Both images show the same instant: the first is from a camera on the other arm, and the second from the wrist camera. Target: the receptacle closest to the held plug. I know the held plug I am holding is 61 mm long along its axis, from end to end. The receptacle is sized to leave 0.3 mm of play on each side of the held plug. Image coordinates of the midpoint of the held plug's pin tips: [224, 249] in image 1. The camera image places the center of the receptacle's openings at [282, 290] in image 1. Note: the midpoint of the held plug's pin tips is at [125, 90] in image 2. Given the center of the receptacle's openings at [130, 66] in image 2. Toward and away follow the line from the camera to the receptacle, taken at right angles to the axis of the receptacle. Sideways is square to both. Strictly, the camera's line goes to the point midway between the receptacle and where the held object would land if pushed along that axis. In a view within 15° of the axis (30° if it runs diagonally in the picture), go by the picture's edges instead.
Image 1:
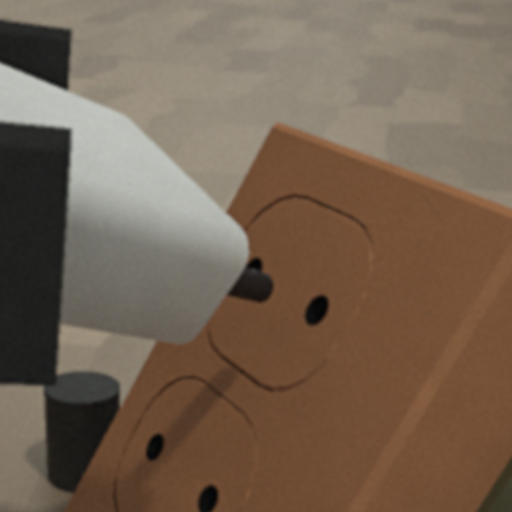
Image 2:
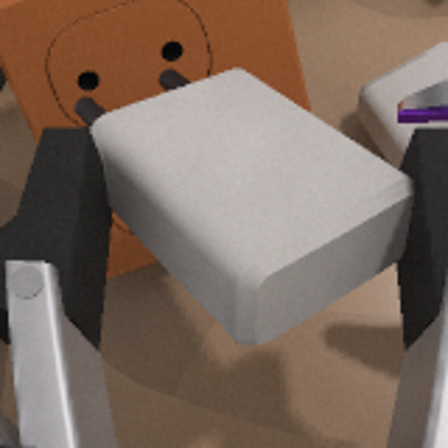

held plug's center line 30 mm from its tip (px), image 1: [85, 208]
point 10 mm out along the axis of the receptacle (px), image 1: [235, 264]
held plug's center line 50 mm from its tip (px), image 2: [289, 228]
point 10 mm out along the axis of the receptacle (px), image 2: [137, 87]
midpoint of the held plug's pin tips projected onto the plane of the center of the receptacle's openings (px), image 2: [118, 65]
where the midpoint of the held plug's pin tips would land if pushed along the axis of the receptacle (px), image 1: [278, 279]

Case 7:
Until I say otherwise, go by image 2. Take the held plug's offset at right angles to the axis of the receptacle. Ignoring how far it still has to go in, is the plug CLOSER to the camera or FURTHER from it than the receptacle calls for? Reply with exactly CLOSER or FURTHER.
CLOSER

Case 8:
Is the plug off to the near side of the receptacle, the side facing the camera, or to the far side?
near

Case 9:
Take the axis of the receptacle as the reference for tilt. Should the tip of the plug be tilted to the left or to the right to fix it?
The tip should be tilted to the right.

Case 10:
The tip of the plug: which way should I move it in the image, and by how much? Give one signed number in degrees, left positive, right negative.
-20°

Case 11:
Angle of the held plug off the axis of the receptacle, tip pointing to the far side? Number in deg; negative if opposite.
-7

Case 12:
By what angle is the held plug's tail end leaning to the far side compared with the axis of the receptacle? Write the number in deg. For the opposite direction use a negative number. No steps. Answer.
7

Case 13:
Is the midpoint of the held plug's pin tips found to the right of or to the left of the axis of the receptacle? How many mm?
left, 2 mm

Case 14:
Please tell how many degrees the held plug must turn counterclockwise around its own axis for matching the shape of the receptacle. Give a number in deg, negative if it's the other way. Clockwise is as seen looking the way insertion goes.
14

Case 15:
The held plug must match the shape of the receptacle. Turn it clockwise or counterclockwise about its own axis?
counterclockwise

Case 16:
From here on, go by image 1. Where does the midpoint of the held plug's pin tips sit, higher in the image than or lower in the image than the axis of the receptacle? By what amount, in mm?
higher, 1 mm

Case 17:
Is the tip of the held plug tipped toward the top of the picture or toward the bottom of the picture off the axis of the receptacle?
up

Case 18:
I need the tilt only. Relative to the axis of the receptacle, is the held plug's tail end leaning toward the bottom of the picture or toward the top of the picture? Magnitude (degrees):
down, 7°
